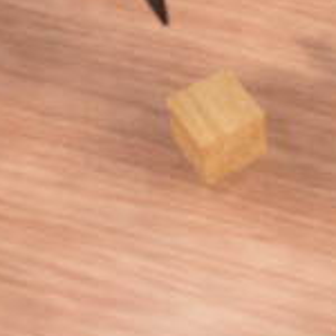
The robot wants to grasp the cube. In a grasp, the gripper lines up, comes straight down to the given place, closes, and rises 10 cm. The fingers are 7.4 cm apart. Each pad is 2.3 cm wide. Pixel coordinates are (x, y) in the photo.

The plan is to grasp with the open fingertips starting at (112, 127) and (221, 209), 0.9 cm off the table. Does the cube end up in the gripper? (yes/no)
no
